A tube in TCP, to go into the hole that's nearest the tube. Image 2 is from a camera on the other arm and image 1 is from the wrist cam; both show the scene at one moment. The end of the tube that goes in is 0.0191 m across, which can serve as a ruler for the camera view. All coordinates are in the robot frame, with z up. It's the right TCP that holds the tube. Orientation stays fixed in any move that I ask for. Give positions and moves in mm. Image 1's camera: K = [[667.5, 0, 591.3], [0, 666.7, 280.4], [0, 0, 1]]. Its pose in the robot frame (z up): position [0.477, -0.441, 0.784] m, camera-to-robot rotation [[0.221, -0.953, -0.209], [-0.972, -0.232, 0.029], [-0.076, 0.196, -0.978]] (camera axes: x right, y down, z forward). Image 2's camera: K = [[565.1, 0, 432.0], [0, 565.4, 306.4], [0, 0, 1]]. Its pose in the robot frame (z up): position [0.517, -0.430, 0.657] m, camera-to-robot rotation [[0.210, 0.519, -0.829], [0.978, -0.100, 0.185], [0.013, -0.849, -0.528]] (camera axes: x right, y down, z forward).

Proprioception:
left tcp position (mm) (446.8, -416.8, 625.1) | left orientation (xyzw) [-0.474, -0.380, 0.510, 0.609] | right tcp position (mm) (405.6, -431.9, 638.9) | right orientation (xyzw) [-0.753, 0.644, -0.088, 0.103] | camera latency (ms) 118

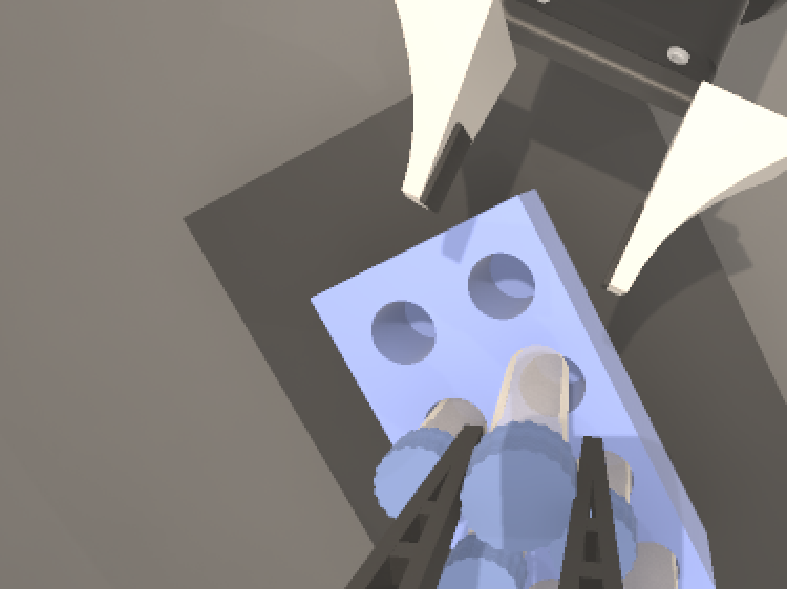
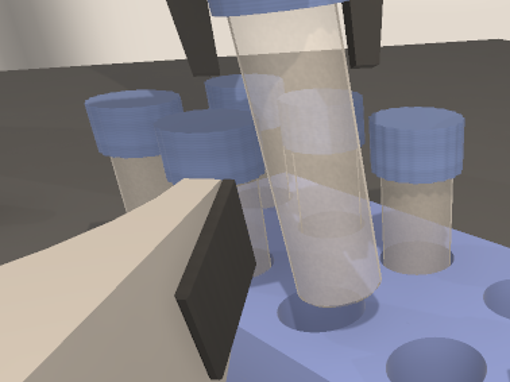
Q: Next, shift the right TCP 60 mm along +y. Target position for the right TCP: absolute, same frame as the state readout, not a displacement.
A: (405.6, -371.9, 638.9)

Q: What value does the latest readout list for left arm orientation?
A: [-0.474, -0.380, 0.510, 0.609]

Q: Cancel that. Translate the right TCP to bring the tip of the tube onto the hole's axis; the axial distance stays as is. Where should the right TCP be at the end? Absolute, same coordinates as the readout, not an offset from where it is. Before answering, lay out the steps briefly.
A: Now at (405.6, -431.9, 638.9)
Move by (-6.1, -4.7, 0.0)
x: 405.6 - 6.1 = 399.5
y: -431.9 - 4.7 = -436.6
z: 638.9 + 0.0 = 638.9
Final answer: (399.5, -436.6, 638.9)
